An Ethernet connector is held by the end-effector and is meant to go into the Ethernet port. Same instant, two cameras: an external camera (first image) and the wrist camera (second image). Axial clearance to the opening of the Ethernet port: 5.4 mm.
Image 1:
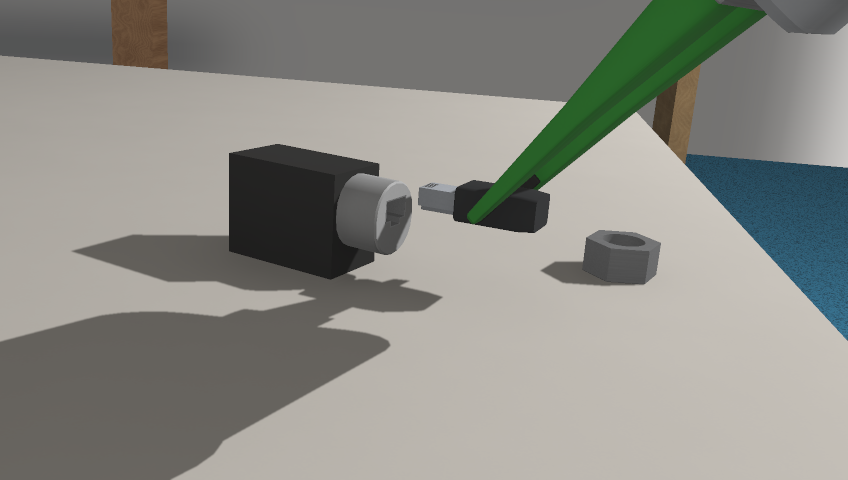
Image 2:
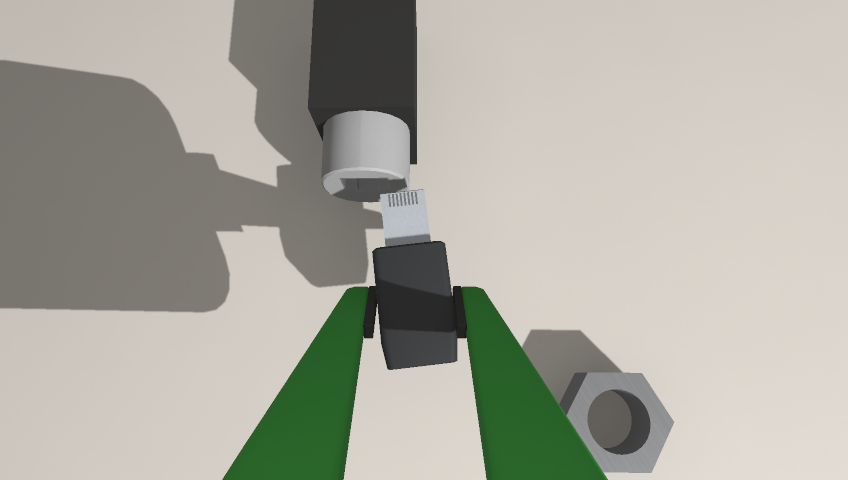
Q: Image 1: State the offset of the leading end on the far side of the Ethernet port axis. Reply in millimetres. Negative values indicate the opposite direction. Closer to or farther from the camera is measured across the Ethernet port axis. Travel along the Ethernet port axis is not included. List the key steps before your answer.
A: Image 1: leading end at (424, 193), Ethernet port at (395, 209)
Image 2: leading end at (402, 195), Ethernet port at (365, 183)
Let g be the gap along the axis, d the offset away from image 1's camera, and s the offset downward in image 1
s ≈ -7.7 mm
In image 1 it looks 9.0 mm out along the axis: 0.86 g + 0.51 d + 0.01 s = 9.0
In image 2 it looks 9.8 mm across the axis (right is positive): 0.99 d - 0.16 s = 9.8
Solving: g = 5.4 mm, d = 8.7 mm
Final answer: 8.7

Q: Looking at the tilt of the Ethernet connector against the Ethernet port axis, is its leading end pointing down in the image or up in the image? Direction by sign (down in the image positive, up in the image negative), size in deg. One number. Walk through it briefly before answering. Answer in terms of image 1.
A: Leading end at (424, 193)
30 mm back along its center line: (502, 206)
If it were straight, that would be at (498, 208)
The difference has a component of 3.2 px up in the image
At about 2.86 px/mm, that's 3.2 / 2.86 = 1.1 mm
Its tail end leans asin(1.1 / 30) = 2° that way, so its leading end points down in the image
Final answer: 2

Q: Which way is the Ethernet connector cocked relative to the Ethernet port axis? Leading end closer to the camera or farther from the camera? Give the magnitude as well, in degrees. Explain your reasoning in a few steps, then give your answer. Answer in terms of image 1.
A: Leading end at (424, 193)
30 mm back along its center line: (502, 206)
If it were straight, that would be at (498, 208)
The difference has a component of 3.8 px farther from the camera
At about 1.15 px/mm, that's 3.8 / 1.15 = 3.3 mm
Its tail end leans asin(3.3 / 30) = 6° that way, so its leading end points closer to the camera
Final answer: closer, 6 deg

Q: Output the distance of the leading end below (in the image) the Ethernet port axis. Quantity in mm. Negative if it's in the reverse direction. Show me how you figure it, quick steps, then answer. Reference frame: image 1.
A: Leading end at (424, 193), Ethernet port at (395, 209)
Gap along the axis ≈ 5.4 mm
Pushed straight in, it lands at (411, 190)
Its miss has a component of 21.3 px up in the image
Scale that way ≈ 2.76 px/mm
Offset = 21.3 / 2.76 = 7.7 mm
Final answer: -7.7
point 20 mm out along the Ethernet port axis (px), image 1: (444, 219)
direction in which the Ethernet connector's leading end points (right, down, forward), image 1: [-0.91, -0.17, 0.37]
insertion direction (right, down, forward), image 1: [-0.86, -0.20, 0.47]
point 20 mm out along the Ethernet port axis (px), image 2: (364, 253)
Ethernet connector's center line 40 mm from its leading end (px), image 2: (420, 347)
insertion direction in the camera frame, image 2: [0.00, -0.97, 0.25]
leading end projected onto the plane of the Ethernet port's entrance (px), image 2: (402, 176)
